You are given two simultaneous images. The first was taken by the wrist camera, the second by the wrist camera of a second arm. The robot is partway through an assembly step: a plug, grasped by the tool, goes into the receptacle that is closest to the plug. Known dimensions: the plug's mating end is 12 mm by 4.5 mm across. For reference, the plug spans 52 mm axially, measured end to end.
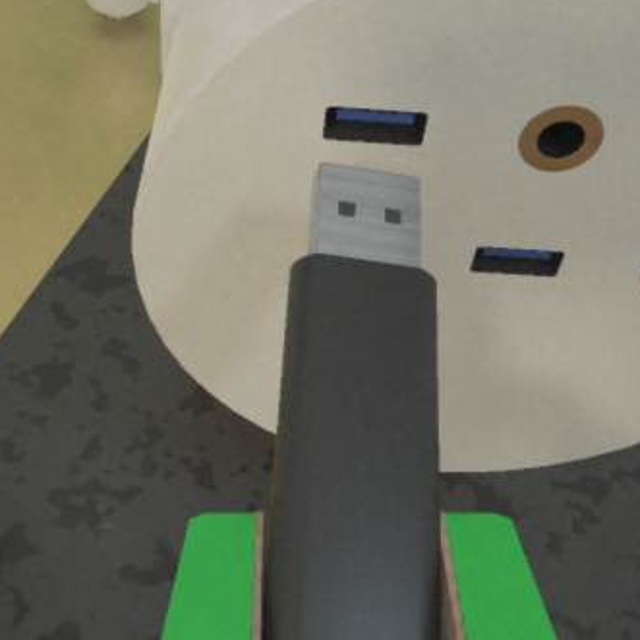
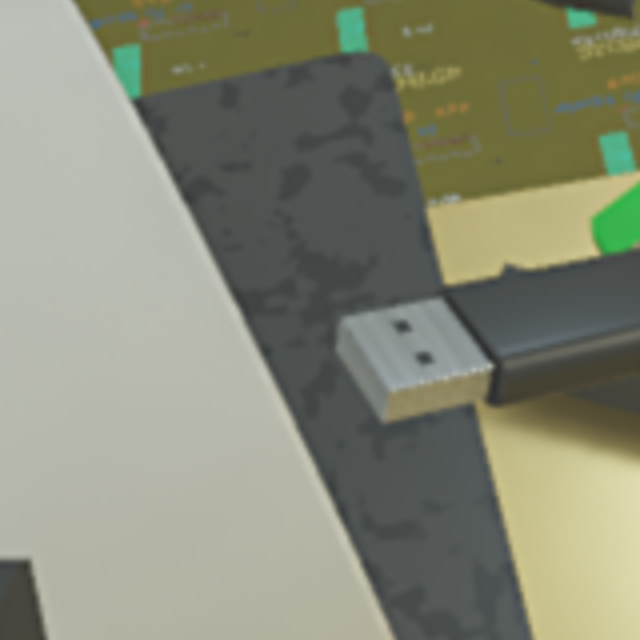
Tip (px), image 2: (360, 369)
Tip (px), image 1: (366, 178)
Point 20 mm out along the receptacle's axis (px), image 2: (443, 312)
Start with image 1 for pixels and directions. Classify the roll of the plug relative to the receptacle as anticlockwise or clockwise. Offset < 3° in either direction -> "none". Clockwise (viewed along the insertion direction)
Clockwise
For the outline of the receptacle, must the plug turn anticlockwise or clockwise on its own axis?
Anticlockwise
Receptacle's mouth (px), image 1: (374, 126)
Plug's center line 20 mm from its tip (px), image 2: (529, 332)
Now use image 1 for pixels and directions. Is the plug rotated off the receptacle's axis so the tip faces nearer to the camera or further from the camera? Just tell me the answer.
Nearer
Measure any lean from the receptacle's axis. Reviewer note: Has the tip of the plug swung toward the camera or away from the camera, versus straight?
The tip has swung 19° toward the camera.
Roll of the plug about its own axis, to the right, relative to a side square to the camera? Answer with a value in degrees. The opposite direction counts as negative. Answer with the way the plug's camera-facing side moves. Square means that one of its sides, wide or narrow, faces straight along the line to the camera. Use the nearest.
14
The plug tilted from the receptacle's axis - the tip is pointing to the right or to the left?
Right
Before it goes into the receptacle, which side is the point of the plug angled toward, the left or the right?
It's angled toward the right.
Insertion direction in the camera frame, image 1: [0.01, -0.65, 0.76]
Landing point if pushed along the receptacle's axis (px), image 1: (361, 128)
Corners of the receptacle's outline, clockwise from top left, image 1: (326, 105), (429, 112), (421, 146), (321, 139)
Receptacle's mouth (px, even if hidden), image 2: (267, 398)
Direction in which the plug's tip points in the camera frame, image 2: [-0.86, 0.19, -0.47]
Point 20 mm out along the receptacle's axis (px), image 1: (386, 238)
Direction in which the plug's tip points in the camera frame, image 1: [0.07, -0.86, 0.50]
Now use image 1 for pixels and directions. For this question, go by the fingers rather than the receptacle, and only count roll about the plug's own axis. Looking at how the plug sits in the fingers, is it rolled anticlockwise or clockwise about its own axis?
Clockwise
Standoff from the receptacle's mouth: 9.6 mm
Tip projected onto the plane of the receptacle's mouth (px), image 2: (274, 411)
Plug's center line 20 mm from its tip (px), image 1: (360, 343)
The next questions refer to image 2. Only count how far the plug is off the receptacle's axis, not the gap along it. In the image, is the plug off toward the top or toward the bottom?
Bottom
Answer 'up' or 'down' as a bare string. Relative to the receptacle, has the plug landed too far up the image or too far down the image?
down
